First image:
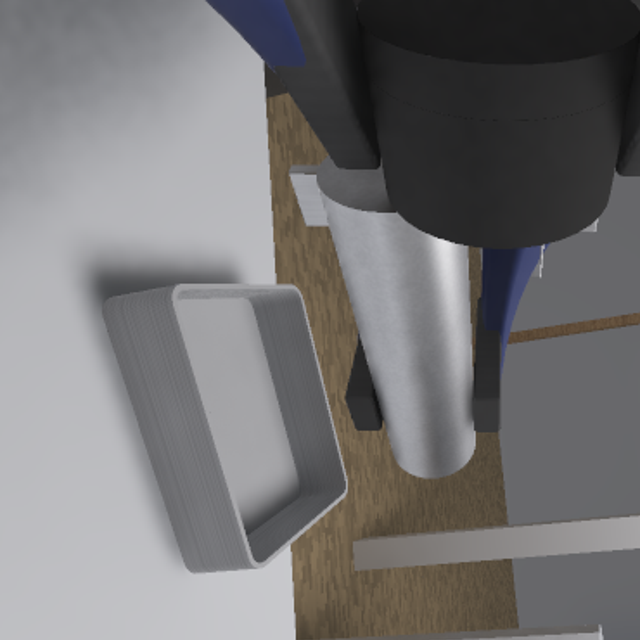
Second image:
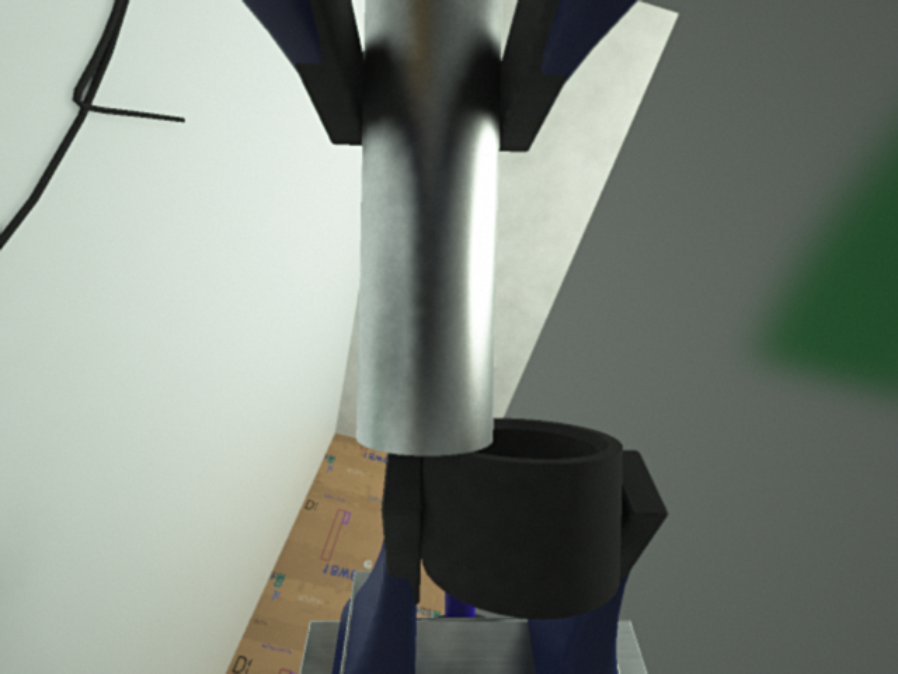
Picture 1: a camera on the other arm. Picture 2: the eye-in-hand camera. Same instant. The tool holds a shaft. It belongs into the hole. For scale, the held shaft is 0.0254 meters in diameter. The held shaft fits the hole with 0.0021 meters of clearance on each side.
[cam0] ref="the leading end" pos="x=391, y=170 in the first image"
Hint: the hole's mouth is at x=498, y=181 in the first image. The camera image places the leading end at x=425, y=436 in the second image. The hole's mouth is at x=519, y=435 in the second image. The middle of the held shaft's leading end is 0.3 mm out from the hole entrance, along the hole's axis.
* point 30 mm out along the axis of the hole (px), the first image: x=497, y=315
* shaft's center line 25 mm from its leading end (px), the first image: x=409, y=285
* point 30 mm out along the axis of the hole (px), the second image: x=522, y=284
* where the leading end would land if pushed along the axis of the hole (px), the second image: x=425, y=438
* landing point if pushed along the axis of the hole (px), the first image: x=391, y=169
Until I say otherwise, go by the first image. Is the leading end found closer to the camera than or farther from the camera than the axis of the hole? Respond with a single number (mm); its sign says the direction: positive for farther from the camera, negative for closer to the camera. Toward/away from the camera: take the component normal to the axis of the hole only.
5.2
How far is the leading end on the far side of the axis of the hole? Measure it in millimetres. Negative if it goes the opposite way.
5.2
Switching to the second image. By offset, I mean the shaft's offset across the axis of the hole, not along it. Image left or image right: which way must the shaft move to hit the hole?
Image right
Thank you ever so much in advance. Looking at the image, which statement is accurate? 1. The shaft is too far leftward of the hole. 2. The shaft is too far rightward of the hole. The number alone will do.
1
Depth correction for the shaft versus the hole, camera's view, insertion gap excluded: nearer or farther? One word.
farther
